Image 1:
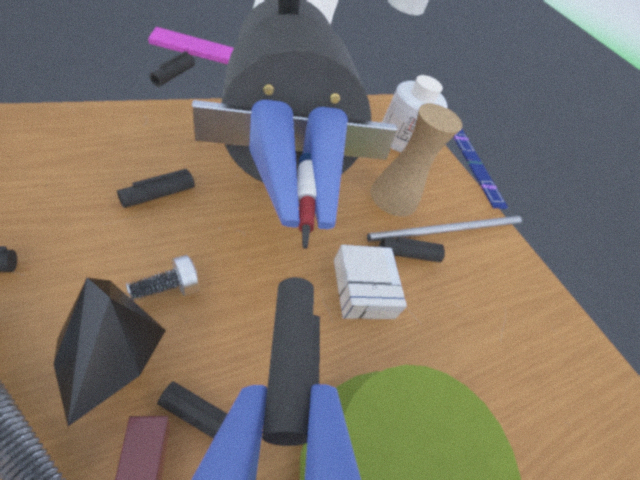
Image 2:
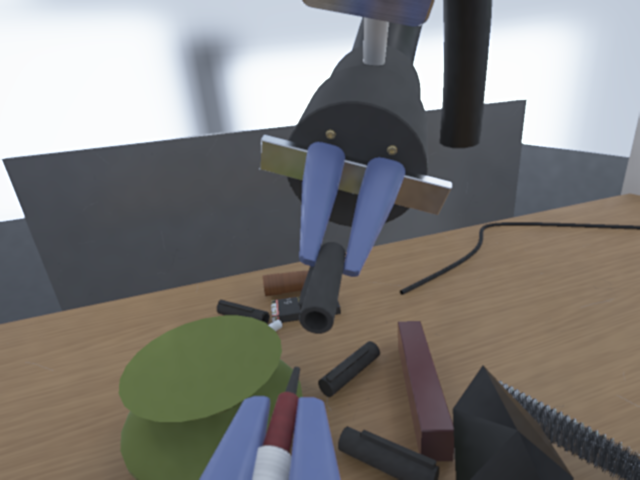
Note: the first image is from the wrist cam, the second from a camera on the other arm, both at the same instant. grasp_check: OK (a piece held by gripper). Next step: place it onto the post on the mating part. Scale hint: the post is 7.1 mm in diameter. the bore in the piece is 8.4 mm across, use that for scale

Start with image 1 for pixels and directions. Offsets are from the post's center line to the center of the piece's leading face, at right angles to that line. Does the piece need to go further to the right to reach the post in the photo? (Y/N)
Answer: Y
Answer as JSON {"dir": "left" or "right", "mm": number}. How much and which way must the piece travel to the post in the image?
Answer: {"dir": "right", "mm": 2.3}
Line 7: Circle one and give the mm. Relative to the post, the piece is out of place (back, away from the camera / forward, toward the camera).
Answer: Forward, toward the camera, 1.1 mm
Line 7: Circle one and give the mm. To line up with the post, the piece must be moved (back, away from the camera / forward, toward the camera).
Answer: Back, away from the camera, 1.1 mm
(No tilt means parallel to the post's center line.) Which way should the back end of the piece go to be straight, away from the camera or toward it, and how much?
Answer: Toward the camera, 3 degrees.
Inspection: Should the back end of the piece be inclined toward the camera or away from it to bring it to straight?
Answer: The back end should be inclined 3° toward the camera.
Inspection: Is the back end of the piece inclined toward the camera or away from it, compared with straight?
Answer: The back end is inclined 3° away from the camera.
